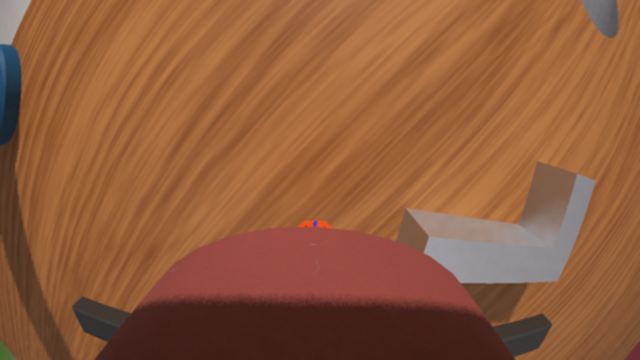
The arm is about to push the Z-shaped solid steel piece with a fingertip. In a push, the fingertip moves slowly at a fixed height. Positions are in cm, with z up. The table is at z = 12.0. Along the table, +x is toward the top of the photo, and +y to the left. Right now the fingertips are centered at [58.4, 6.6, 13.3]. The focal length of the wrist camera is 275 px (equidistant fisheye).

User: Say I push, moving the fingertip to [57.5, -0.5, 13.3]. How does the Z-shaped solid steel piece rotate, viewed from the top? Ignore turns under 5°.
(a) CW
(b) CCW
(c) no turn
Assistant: c

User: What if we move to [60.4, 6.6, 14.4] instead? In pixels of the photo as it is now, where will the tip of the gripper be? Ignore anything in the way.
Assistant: [314, 188]

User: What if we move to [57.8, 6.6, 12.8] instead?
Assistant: [315, 231]
